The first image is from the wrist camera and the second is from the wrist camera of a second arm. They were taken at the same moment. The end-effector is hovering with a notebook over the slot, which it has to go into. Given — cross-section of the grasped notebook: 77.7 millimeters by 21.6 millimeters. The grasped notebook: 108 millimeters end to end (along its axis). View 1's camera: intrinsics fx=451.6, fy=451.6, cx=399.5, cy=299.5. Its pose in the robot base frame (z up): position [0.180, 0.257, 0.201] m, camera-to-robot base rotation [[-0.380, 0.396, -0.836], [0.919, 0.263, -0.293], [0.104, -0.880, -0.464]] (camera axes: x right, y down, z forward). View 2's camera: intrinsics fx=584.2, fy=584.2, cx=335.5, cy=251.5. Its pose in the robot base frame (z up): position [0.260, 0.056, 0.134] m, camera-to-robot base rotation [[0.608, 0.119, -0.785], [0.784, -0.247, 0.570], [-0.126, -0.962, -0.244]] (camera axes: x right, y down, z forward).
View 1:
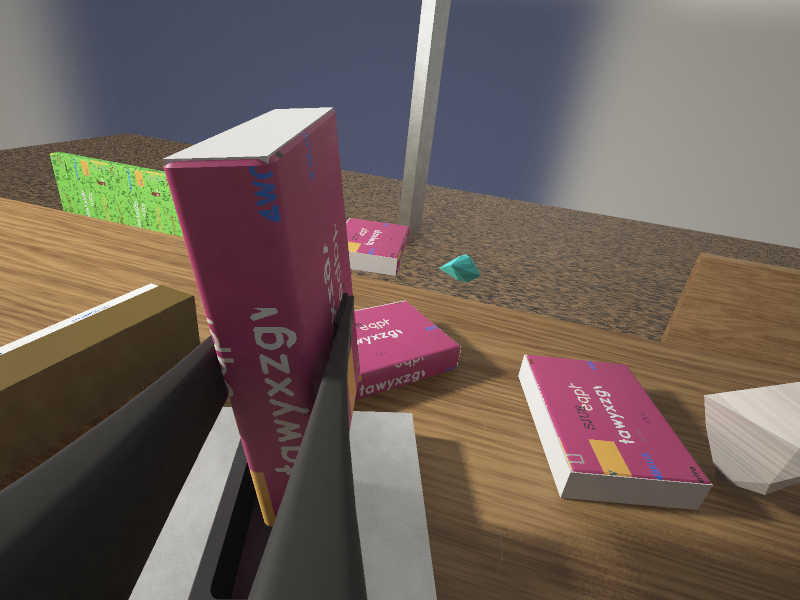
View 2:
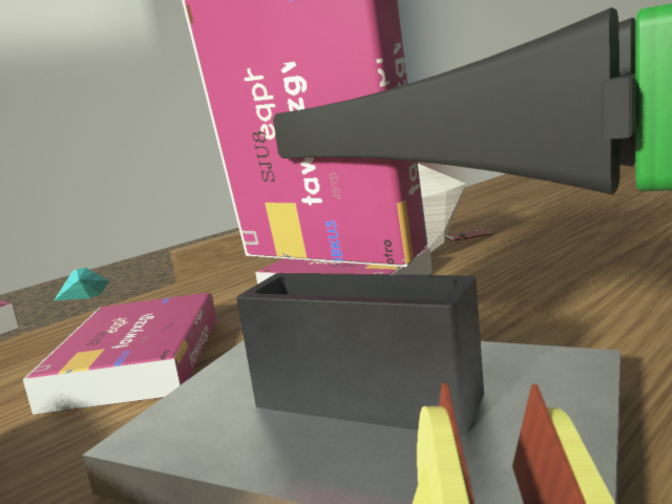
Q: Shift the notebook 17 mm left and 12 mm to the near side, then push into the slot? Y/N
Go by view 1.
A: No. Swing the notebook's top 8° right, pivoting on its leading end. Roll it 6° counterclockwise, as seen from its top. Then make that move, and guide it straight in.

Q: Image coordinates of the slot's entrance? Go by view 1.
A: (273, 482)

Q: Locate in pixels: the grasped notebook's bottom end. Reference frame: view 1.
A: (321, 432)

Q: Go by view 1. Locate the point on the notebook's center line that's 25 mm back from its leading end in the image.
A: (312, 379)

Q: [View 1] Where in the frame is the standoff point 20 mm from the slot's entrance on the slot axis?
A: (272, 440)

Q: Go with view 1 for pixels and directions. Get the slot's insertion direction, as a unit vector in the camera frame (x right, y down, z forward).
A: [-0.10, 0.88, 0.46]

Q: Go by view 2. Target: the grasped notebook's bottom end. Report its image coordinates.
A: (333, 250)

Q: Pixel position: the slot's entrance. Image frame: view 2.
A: (352, 286)

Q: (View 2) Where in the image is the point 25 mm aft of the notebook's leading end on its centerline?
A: (322, 193)

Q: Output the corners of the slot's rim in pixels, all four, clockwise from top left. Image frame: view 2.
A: (251, 293), (280, 276), (460, 279), (443, 300)

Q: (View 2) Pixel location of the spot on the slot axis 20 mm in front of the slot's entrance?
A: (345, 236)

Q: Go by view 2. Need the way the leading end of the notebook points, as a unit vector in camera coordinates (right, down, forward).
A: [0.17, 0.91, 0.37]

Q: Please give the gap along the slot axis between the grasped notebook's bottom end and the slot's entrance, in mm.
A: 10 mm

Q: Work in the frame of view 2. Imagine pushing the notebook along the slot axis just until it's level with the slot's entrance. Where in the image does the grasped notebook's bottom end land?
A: (336, 274)

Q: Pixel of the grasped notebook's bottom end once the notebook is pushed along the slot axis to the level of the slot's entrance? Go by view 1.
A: (320, 452)

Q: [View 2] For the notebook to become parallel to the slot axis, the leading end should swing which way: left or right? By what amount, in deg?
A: left, 3°
